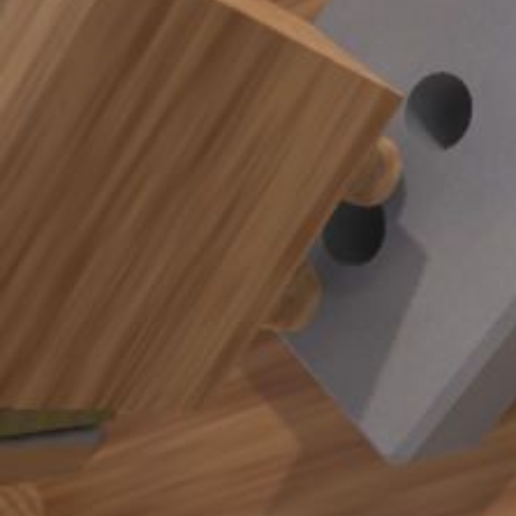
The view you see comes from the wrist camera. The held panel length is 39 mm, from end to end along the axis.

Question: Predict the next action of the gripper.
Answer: Swing the held panel's back end 5° toward the bottom of the picture and 4° nearer to the camera, pivoting on its leading end. Twist it 7° clockwise, as seen from its back end. Move the held panel 9.1 mm toward the top of the picture and 5.0 mm nearer to the camera. Then guide it straight in.

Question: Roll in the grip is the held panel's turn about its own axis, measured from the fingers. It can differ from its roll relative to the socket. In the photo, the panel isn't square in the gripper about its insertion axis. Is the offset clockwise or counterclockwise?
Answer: Clockwise

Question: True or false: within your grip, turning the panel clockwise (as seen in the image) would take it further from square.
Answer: True

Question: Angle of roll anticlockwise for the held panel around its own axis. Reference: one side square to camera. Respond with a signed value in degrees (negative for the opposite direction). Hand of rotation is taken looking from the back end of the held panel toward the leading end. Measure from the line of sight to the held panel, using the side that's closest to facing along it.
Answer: -21

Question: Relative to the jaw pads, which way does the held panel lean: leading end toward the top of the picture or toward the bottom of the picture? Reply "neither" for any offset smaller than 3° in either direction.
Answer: down

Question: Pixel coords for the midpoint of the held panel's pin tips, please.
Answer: (336,235)

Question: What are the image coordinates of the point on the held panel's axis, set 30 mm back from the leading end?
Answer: (61,161)

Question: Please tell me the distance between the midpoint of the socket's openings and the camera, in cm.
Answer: 10.6 cm

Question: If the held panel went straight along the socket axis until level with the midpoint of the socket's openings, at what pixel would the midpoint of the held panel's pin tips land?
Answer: (348,236)

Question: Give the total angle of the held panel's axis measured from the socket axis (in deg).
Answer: 7°
